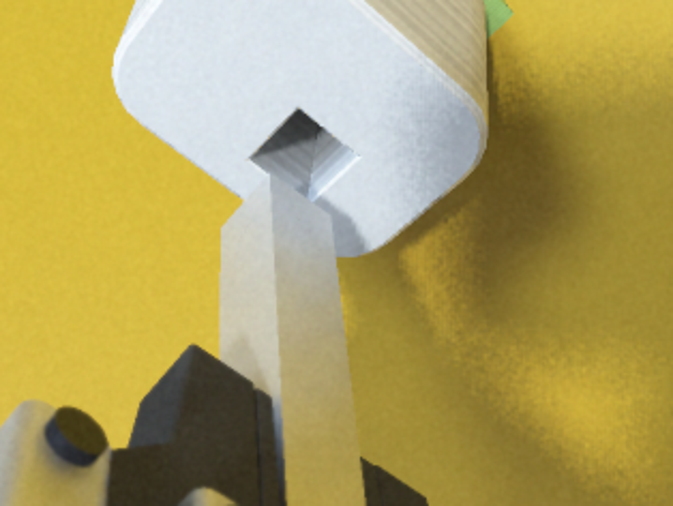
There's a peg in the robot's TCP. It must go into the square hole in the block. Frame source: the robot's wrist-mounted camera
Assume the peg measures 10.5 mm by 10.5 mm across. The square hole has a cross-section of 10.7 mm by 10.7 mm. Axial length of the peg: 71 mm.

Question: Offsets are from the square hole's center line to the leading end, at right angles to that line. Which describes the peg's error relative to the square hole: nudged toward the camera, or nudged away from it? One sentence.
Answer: It's nudged away from the camera.
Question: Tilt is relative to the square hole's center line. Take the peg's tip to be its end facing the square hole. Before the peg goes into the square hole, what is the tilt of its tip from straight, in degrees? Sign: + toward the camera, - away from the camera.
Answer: -5.7°
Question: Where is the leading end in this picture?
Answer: (275, 220)
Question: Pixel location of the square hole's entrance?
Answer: (302, 159)
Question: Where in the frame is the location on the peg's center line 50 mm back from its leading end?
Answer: (290, 490)
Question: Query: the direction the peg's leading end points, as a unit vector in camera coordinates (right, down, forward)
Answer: [0.01, -0.73, 0.69]
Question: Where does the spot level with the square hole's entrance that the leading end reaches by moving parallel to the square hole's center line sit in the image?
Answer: (284, 167)
